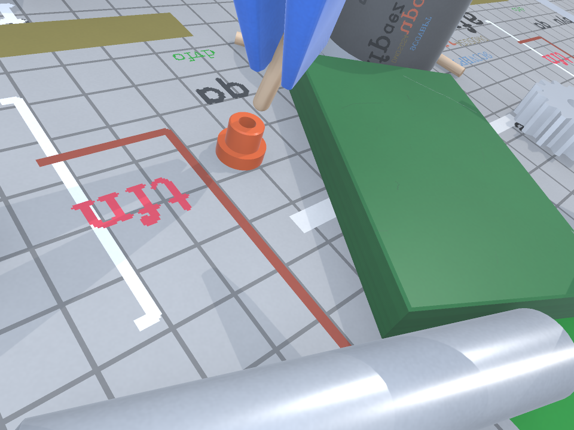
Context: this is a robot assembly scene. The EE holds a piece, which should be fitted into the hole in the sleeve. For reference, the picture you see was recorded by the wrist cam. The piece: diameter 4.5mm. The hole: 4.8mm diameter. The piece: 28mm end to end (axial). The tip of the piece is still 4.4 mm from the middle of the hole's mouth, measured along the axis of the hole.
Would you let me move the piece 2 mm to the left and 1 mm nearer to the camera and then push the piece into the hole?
No. Tilt the piece's upper end 8.3° to the left and 5.5° further from the camera, pivoting on its tip. Then make that move, and push it straight in.
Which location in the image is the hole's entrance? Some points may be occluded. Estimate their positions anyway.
(247, 122)
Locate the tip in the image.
(258, 108)
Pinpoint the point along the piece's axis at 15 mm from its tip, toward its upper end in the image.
(280, 62)
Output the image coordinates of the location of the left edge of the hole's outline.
(238, 119)
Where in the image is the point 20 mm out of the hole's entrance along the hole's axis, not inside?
(264, 53)
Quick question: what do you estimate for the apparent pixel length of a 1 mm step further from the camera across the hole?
2.3
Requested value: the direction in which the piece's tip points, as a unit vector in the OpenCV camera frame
[-0.39, 0.52, 0.75]
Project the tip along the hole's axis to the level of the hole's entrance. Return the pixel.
(255, 121)
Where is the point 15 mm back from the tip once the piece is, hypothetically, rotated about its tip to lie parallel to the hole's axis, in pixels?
(272, 56)
